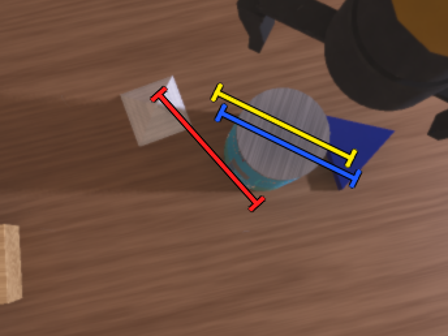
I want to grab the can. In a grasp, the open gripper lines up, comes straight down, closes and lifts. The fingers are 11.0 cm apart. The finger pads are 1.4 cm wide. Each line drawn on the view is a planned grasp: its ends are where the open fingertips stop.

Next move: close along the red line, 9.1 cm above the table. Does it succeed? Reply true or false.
false
